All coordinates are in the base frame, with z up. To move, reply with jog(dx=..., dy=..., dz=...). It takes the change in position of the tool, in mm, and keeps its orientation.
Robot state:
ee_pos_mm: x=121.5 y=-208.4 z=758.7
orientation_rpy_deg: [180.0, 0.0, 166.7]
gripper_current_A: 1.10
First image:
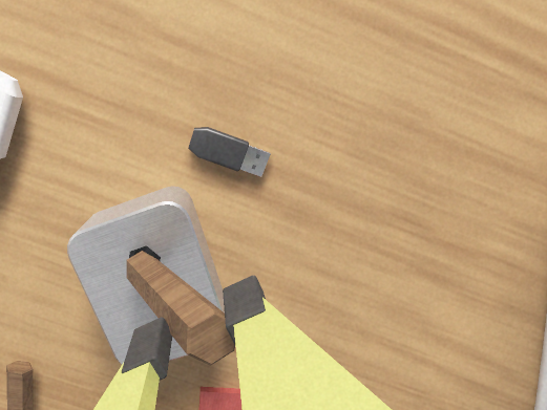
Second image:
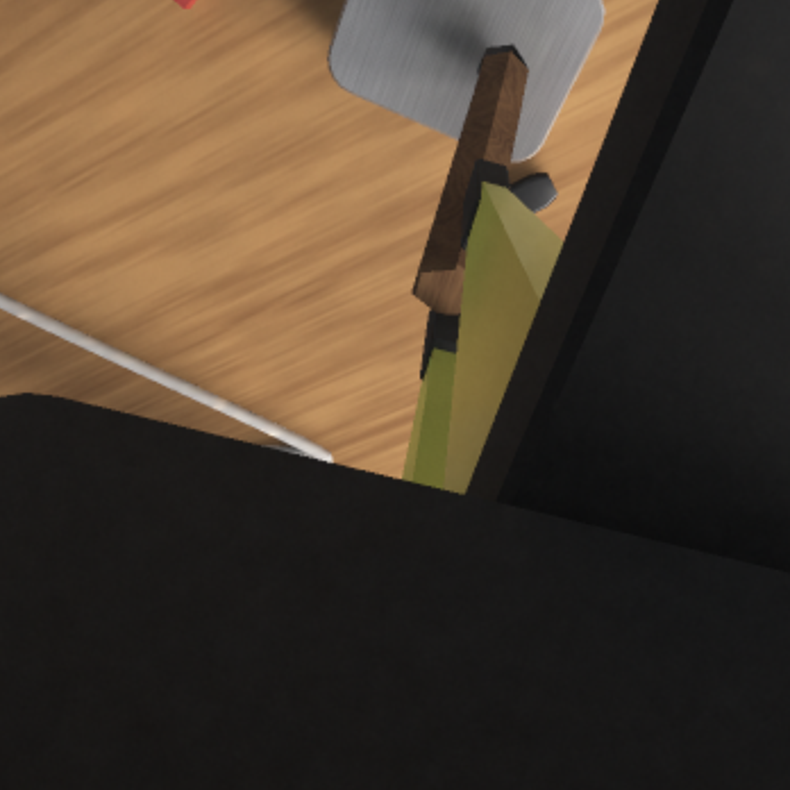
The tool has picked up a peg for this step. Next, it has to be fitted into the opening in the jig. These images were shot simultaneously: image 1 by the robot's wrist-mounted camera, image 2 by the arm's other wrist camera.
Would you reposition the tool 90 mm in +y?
jog(dx=0.0, dy=90.0, dz=0.0)
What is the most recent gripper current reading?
1.10 A
